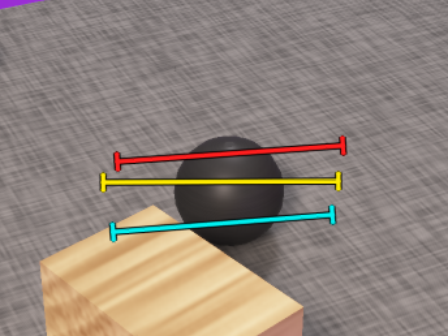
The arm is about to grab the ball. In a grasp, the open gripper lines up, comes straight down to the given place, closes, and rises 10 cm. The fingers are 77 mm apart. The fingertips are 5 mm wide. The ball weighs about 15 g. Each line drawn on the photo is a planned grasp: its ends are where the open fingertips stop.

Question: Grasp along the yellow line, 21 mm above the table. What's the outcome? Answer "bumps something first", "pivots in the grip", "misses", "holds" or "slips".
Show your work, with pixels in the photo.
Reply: Open fingertips: (103, 182) and (338, 181)
Way in: clear.
The fingers overlap it by 15 mm from their tips.
Width at the pads: 34 mm
Once gripped, the pads press on it about 10° from head-on.
Weight: about 15 g
Center of mass: (229, 190), 0 mm horizontally from the middle of where it's gripped
The pads can hold that.
Answer: holds
